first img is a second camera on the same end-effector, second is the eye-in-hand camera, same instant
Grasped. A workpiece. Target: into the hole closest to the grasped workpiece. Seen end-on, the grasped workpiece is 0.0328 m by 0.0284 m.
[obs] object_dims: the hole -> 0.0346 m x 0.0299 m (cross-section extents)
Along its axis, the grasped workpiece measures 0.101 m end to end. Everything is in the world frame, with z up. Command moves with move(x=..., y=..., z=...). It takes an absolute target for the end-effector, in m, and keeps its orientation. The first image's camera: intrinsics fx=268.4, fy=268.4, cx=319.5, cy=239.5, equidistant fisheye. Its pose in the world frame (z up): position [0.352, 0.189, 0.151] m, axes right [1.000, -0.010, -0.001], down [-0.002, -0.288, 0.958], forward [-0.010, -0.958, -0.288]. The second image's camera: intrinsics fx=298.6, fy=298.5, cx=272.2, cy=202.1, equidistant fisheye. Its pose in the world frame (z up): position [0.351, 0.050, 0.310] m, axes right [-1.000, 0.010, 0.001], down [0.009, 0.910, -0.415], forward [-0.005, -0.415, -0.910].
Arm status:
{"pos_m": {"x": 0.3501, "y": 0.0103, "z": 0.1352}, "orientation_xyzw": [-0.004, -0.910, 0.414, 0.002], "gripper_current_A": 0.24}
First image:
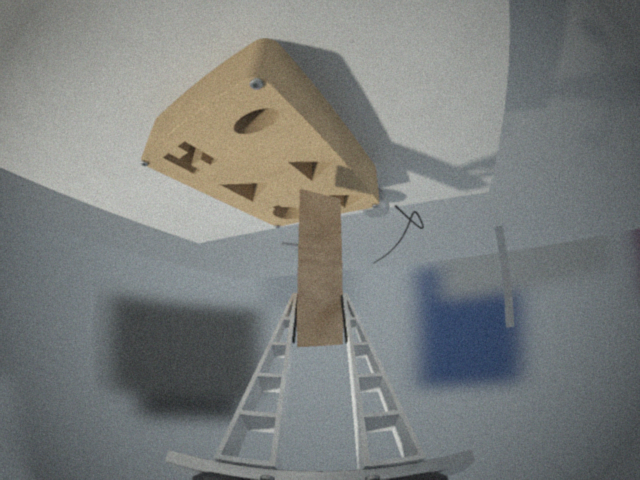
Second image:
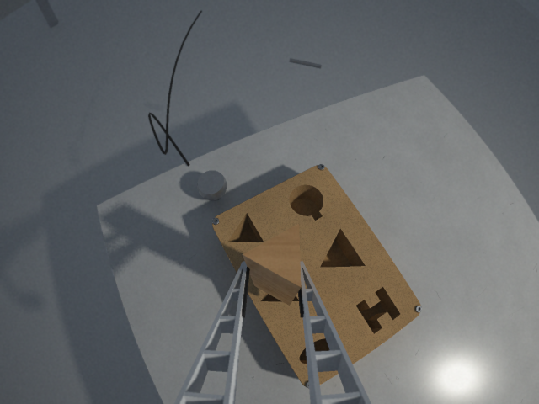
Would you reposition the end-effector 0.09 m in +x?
move(x=0.4401, y=0.0103, z=0.1352)
